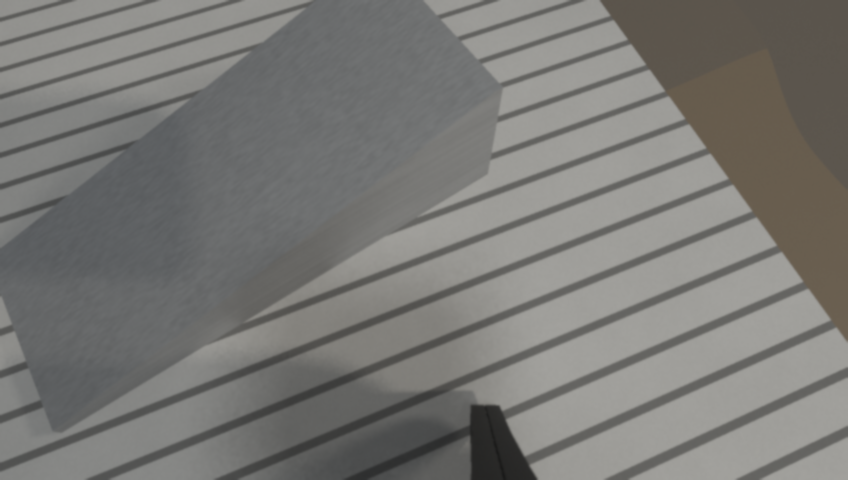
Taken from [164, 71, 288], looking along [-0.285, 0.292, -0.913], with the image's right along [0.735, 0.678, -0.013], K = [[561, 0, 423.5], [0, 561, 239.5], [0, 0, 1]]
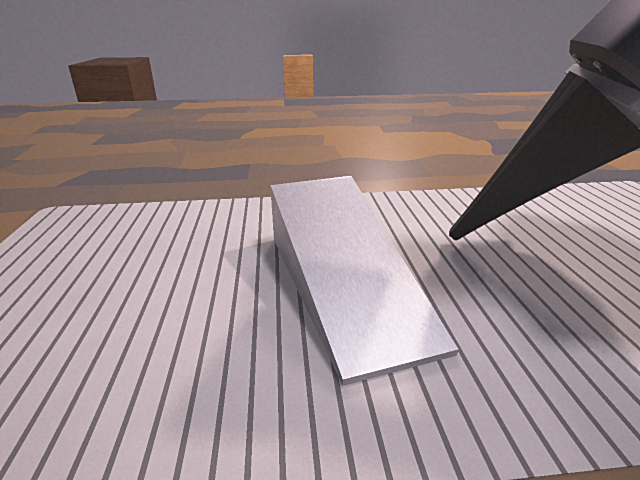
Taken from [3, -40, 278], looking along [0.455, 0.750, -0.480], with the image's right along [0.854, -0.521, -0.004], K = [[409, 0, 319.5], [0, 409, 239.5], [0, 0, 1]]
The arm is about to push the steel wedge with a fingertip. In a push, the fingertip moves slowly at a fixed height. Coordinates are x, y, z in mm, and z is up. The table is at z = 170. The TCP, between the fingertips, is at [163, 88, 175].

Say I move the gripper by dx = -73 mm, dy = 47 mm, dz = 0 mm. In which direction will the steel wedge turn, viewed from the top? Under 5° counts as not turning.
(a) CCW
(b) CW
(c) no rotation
a

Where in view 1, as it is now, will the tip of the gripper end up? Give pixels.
[385, 71]

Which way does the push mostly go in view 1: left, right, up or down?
up

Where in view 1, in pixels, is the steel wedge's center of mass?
[294, 162]

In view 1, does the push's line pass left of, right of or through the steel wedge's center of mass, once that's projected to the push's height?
Right of it

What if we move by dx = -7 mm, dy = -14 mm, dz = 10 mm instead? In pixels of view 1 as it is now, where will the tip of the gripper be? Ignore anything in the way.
[406, 441]

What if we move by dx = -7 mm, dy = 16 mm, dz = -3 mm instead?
[505, 334]

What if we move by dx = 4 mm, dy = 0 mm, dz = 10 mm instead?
[508, 424]

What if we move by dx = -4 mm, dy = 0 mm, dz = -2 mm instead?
[469, 403]
